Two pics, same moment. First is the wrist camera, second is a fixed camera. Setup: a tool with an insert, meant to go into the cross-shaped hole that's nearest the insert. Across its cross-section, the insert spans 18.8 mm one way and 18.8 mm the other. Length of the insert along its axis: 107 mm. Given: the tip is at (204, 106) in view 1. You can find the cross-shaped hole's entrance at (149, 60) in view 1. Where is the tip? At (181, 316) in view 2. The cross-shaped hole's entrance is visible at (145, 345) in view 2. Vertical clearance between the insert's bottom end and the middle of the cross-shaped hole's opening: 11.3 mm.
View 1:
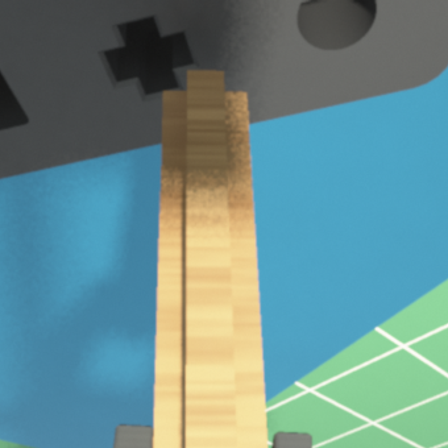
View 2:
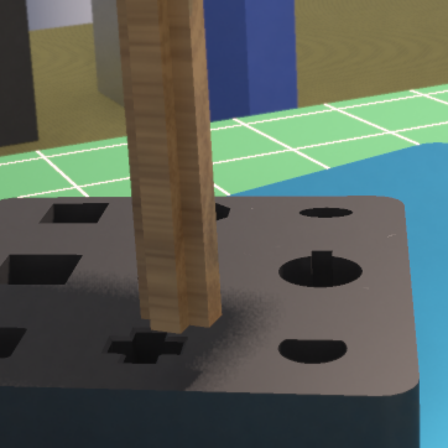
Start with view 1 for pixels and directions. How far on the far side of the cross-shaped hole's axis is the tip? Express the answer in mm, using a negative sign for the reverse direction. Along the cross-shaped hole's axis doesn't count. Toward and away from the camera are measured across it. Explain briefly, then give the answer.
View 1: tip at (204, 106), cross-shaped hole at (149, 60)
View 2: tip at (181, 316), cross-shaped hole at (145, 345)
Let g be the gap along the axis, d the offset away from view 1's camera, and s the offset to the right in view 1
s ≈ 12.8 mm
In view 1 it looks 8.7 mm out along the axis: 0.6 g + 0.8 d - 0.05 s = 8.7
In view 2 it looks 6.4 mm out along the axis: 0.9 g - 0.38 d - 0.21 s = 6.4
Solving: g = 11.4 mm, d = 3.1 mm
Answer: 3.1

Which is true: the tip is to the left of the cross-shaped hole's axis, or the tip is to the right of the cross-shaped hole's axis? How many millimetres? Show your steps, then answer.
Tip at (204, 106), cross-shaped hole at (149, 60)
Gap along the axis ≈ 11.3 mm
Pushed straight in, it lands at (203, 73)
Its miss has a component of 54.5 px to the right
Scale that way ≈ 4.27 px/mm
Offset = 54.5 / 4.27 = 12.8 mm
Answer: 12.8 mm right

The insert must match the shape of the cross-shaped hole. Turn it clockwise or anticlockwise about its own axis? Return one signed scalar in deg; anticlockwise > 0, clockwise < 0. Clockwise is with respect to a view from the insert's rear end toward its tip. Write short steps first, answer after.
Across its tip, its midline runs from (163, 105) to (245, 106)
Matched to the cross-shaped hole, that would run from (165, 114) to (244, 97)
So it's rolled about 16° clockwise
Answer: 16

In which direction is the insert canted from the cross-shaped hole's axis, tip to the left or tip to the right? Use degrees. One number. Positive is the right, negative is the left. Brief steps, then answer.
Tip at (204, 106)
50 mm back along its center line: (207, 279)
If it were straight, that would be at (210, 279)
The difference has a component of 2.7 px to the left
At about 5.11 px/mm, that's 2.7 / 5.11 = 0.5 mm
Its rear end leans asin(0.5 / 50) = 1° that way, so its tip points to the right
Answer: 1

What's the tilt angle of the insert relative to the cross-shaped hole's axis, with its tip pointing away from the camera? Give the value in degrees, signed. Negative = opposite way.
0
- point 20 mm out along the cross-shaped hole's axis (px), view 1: (147, 120)
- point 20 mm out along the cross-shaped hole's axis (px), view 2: (140, 273)
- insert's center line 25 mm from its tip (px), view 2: (174, 223)
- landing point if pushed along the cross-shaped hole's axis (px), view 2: (183, 357)
